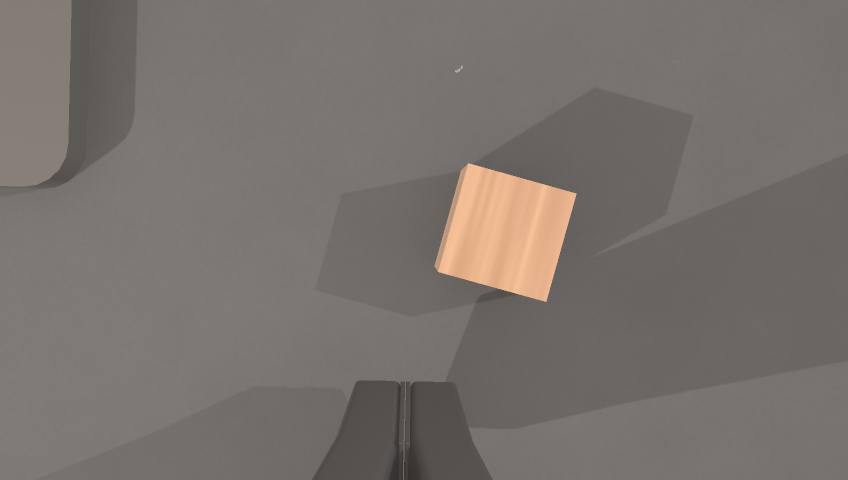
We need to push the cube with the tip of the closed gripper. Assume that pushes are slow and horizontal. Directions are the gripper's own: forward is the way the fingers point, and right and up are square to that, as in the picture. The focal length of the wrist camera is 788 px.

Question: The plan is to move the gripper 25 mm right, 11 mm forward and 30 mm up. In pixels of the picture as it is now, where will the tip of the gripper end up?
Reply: (539, 271)

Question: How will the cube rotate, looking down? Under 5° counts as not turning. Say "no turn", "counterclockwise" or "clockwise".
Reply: counterclockwise
